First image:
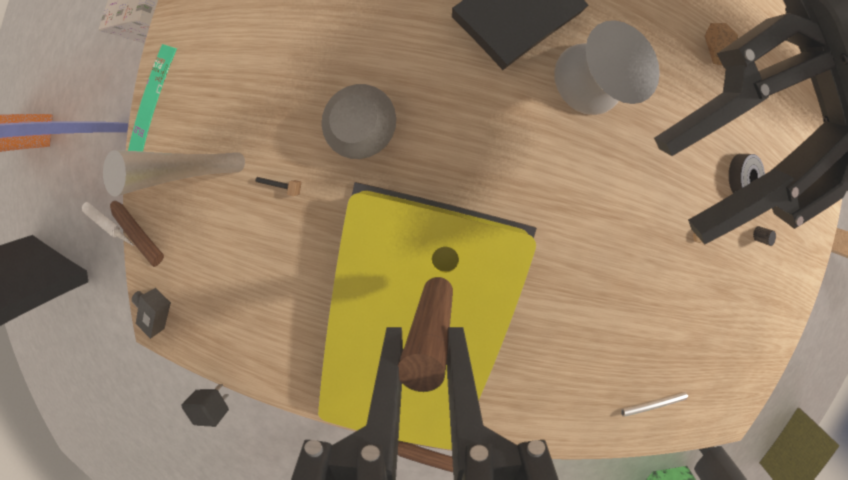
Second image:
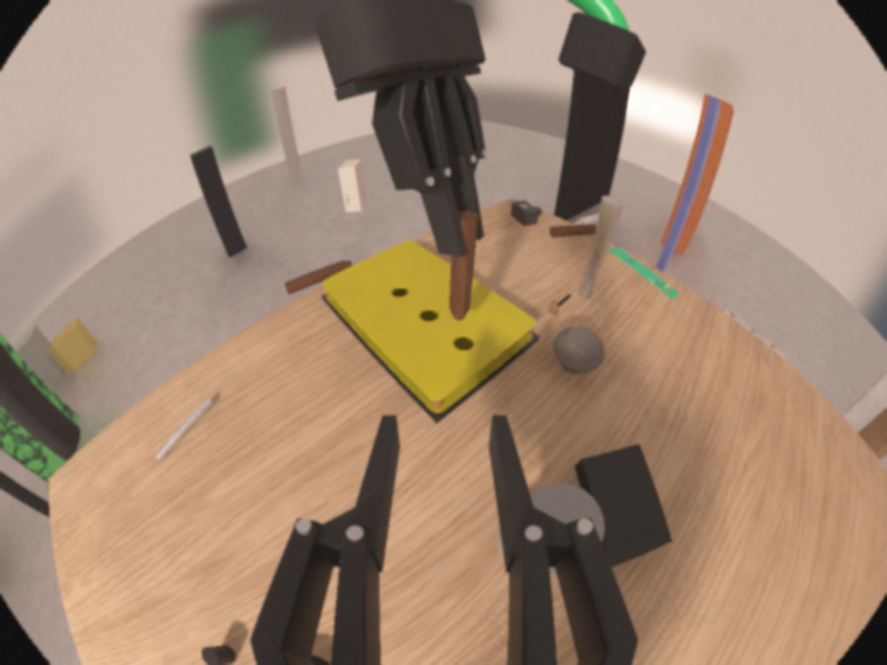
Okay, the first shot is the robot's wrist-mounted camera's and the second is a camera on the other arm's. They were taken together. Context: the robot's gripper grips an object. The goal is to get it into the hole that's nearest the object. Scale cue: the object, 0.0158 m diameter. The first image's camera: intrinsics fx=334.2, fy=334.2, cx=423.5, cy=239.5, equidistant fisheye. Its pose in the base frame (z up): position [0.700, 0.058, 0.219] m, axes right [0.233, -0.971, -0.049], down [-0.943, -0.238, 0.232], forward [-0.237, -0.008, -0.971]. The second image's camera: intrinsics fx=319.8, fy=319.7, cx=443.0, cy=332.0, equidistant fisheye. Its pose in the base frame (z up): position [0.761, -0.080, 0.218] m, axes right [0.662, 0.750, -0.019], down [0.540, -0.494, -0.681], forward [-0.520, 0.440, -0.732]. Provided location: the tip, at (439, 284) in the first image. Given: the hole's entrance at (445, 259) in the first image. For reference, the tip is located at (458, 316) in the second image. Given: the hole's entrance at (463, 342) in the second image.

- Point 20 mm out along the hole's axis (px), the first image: (445, 270)
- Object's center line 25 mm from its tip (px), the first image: (435, 302)
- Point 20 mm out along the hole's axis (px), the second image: (464, 325)
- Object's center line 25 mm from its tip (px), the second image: (460, 290)
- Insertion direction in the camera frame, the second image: [0.02, 0.68, 0.73]
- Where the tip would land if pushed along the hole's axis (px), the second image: (458, 336)
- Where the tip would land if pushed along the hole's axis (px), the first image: (439, 271)

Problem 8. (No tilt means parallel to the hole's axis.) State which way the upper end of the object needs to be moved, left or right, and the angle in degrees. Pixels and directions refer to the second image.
Left, 2 degrees

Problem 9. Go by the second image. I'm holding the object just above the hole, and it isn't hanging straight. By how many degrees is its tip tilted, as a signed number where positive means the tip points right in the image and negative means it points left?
-2°

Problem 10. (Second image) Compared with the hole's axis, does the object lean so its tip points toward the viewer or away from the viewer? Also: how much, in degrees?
3° toward

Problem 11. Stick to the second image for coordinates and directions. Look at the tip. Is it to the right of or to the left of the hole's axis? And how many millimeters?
4.7 mm left

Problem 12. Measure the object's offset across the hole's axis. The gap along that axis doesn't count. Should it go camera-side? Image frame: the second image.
Yes.

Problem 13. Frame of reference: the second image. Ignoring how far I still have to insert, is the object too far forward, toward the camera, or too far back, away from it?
It's too far back.
